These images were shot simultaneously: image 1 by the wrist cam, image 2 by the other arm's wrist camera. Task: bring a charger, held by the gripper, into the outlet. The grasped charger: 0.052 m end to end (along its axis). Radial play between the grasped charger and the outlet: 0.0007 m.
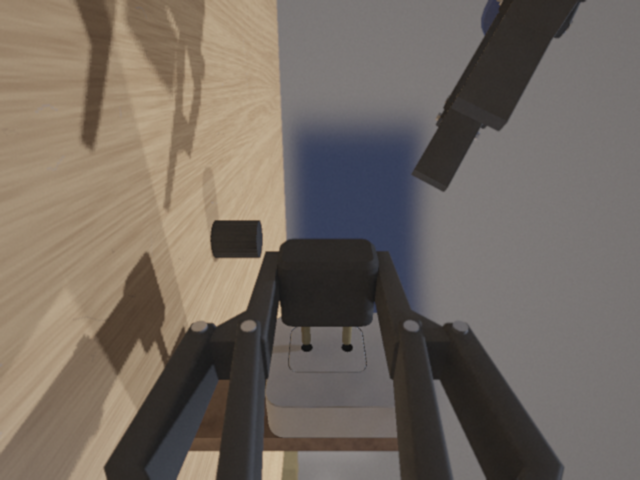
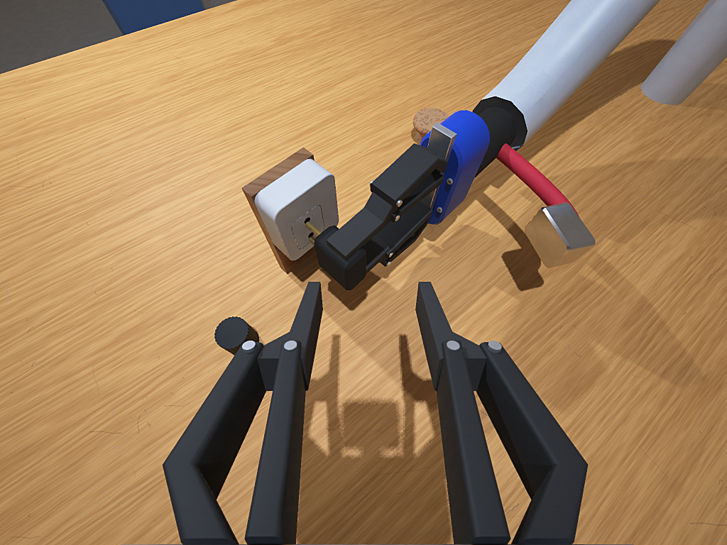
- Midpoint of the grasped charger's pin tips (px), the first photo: [326, 341]
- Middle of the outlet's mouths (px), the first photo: [327, 347]
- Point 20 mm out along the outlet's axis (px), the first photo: [327, 316]
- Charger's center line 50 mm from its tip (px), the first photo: [327, 254]
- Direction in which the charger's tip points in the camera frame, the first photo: [0.00, 0.85, 0.53]
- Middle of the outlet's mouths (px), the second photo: [309, 228]
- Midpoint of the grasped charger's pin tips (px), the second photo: [309, 231]
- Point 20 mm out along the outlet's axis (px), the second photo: [327, 243]
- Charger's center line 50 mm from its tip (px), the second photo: [355, 271]
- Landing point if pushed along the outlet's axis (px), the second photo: [307, 229]
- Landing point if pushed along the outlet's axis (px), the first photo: [326, 344]

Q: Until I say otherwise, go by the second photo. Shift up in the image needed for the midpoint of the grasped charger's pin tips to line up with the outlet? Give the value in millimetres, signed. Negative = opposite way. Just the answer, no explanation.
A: +2

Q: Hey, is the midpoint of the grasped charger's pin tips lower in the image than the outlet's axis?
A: Yes

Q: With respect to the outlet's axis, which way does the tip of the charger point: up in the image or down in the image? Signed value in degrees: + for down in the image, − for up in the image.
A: 0

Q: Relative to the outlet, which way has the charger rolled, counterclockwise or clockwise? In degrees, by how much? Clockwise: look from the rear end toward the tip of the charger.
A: 0°
